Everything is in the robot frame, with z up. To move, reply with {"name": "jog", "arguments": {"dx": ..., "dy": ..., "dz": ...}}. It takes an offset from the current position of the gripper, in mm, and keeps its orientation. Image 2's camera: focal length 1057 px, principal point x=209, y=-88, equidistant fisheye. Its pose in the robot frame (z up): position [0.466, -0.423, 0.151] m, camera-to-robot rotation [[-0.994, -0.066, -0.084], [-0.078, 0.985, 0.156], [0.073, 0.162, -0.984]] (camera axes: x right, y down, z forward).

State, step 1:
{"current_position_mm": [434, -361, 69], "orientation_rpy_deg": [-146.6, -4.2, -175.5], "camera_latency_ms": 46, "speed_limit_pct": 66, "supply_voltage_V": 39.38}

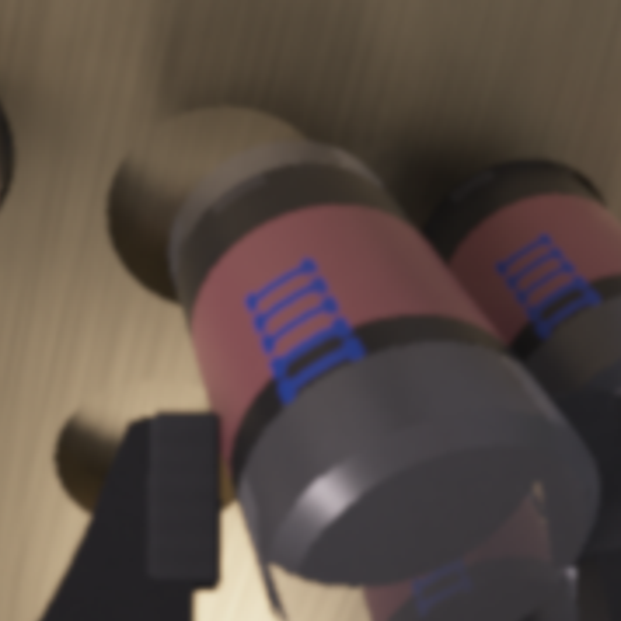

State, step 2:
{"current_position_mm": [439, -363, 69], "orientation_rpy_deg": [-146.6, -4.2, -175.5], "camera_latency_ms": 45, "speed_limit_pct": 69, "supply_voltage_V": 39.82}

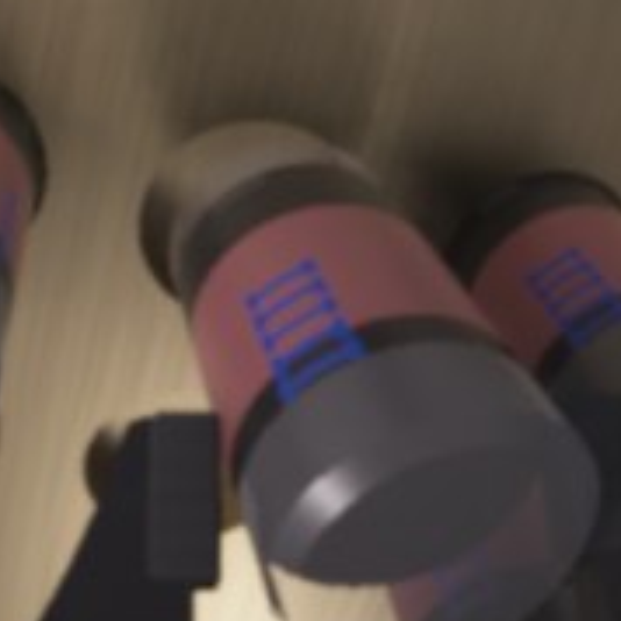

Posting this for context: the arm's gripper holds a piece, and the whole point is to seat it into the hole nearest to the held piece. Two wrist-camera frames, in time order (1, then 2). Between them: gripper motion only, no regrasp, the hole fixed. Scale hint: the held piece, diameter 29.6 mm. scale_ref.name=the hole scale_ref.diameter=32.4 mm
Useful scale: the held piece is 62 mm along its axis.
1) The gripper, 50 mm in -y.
{"name": "jog", "arguments": {"dx": 0, "dy": -50, "dz": 0}}
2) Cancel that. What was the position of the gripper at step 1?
[434, -361, 69]
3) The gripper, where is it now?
[439, -363, 69]
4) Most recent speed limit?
69%
